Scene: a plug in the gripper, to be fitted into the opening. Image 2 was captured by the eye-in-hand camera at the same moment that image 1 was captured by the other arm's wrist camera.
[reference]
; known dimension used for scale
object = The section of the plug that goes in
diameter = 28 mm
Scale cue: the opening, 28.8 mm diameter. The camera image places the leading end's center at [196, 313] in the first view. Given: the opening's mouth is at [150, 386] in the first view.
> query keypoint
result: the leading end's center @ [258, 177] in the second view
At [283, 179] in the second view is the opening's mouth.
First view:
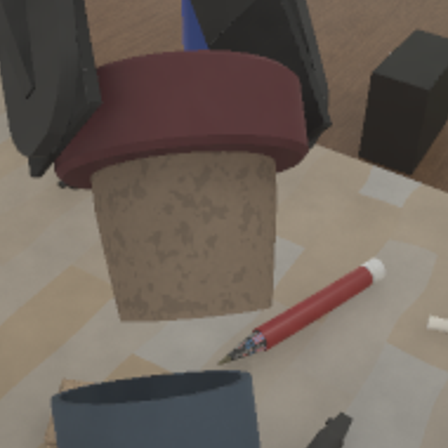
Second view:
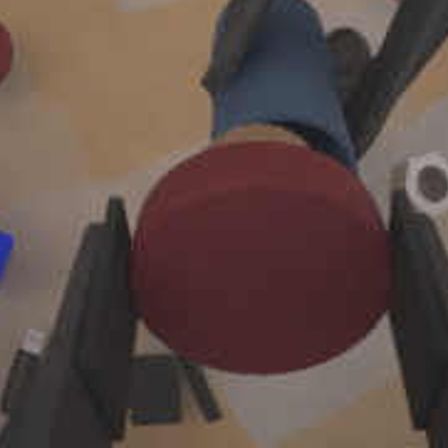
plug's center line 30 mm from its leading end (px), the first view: [178, 120]
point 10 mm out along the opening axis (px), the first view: [142, 324]
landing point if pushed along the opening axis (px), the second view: [257, 149]
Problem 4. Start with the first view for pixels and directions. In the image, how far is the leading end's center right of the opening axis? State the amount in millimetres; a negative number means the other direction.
8.4
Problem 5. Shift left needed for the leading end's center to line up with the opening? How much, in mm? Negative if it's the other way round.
8.4
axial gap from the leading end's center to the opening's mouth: 10.7 mm
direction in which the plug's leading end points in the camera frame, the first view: [0.10, 0.98, -0.15]
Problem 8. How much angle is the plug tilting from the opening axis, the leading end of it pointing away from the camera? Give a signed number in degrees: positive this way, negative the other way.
2
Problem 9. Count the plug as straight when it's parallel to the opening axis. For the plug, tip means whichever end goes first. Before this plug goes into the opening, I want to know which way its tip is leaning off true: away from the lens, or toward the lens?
Away from the lens
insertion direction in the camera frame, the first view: [0.13, 0.98, -0.18]
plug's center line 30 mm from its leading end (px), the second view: [260, 273]
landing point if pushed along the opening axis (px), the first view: [205, 383]
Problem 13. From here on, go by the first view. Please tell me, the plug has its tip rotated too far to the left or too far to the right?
Too far to the left.
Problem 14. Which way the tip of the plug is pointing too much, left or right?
It points too much to the left.
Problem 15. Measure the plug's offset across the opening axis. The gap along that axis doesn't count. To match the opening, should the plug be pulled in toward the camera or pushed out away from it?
Pushed out
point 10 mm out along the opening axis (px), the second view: [285, 206]
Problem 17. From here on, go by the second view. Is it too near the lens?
Yes
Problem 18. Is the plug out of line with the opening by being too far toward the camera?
Yes
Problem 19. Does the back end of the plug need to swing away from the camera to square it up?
Yes
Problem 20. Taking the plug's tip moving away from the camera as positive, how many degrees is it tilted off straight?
3°
